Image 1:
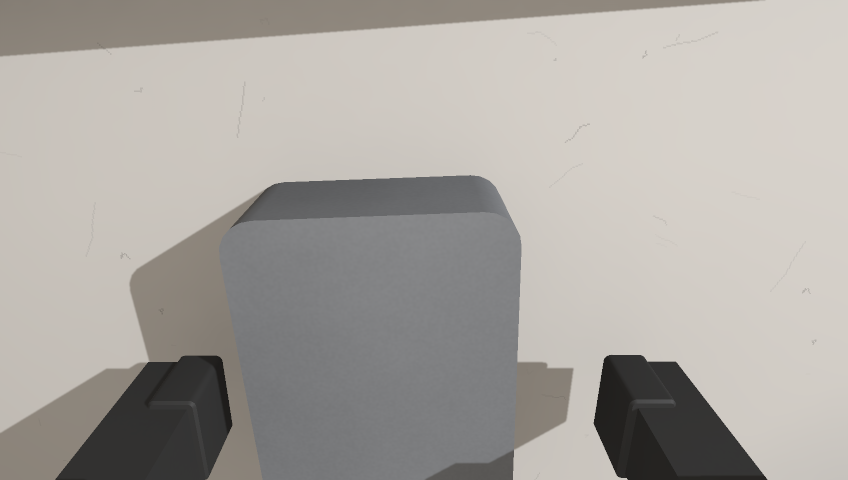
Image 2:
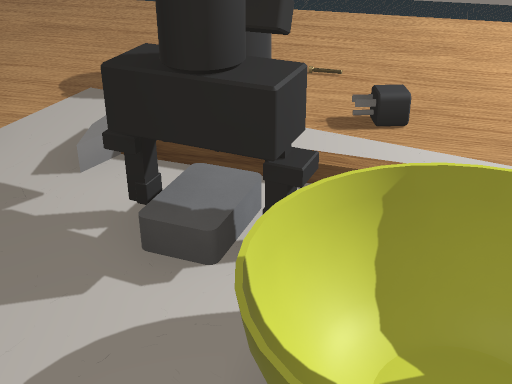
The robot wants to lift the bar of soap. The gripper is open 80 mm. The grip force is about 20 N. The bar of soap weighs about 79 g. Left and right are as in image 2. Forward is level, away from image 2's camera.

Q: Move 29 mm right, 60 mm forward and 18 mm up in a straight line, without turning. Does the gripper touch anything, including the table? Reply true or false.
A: false
